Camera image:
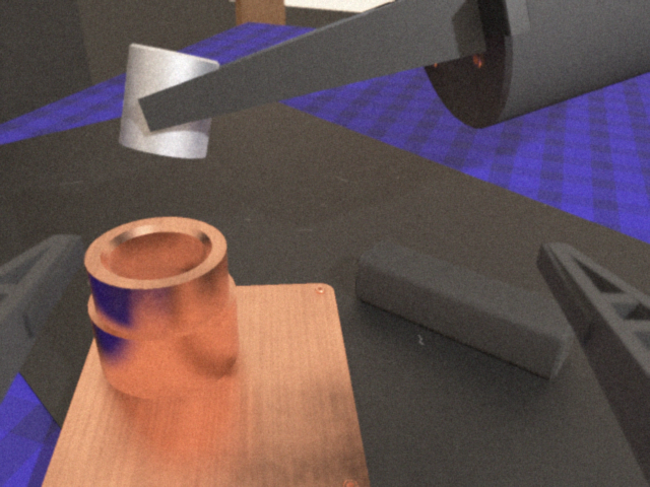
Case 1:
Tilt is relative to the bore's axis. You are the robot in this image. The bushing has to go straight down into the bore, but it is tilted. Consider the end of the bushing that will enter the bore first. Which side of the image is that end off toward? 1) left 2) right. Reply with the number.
1
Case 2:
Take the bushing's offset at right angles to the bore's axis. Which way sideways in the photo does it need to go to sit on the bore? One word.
left
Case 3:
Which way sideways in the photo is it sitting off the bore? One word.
right
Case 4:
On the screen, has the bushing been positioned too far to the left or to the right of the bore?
It has been positioned too far to the right.
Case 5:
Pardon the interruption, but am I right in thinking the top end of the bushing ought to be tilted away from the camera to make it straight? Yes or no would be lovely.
No
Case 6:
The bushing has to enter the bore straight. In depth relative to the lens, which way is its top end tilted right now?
Away from the lens
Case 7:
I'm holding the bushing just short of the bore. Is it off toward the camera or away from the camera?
It's off away from the camera.
